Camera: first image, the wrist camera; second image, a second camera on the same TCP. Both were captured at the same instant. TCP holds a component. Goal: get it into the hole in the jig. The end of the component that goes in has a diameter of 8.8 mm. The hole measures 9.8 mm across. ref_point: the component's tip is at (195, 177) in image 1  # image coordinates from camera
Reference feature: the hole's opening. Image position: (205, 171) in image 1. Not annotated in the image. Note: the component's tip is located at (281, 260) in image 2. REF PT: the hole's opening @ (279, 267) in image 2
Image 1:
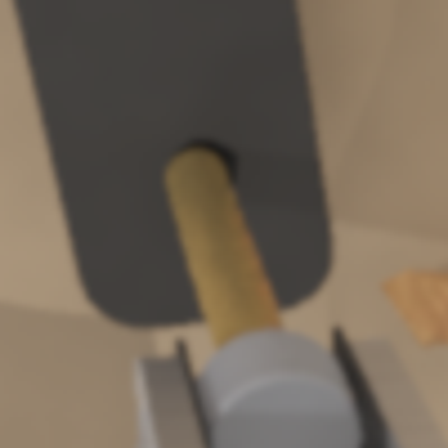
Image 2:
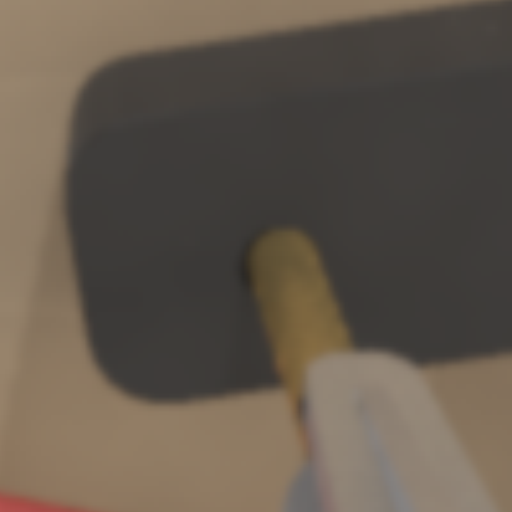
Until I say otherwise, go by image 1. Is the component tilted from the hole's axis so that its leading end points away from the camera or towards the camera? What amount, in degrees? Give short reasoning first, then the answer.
Leading end at (195, 177)
50 mm back along its center line: (252, 346)
If it were straight, that would be at (194, 366)
The difference has a component of 17.5 px towards the camera
At about 7.05 px/mm, that's 17.5 / 7.05 = 2.5 mm
Its rear end leans asin(2.5 / 50) = 3° that way, so its leading end points away from the camera
So: 3 degrees away
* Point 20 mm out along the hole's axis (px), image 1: (205, 236)
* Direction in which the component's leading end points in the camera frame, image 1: [-0.07, -0.39, 0.92]
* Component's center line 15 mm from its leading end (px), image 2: (298, 309)
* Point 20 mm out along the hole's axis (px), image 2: (295, 313)
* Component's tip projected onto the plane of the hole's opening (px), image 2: (280, 256)
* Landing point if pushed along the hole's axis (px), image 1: (195, 171)
